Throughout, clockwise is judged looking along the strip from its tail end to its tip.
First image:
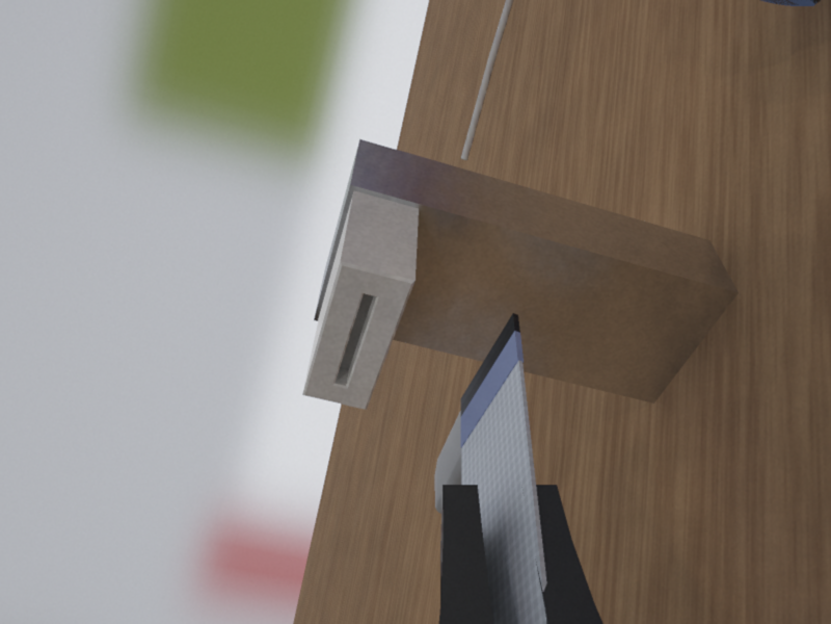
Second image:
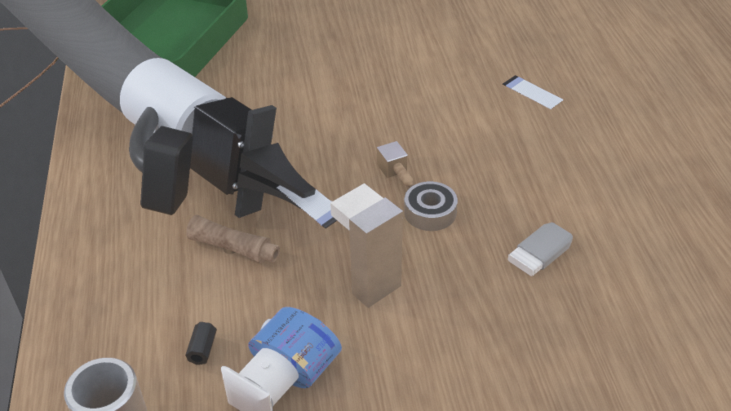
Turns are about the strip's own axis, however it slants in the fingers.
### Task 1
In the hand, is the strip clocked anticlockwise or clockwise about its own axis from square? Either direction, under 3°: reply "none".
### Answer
clockwise

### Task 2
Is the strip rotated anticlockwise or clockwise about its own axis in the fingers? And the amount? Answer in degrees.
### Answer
21° clockwise
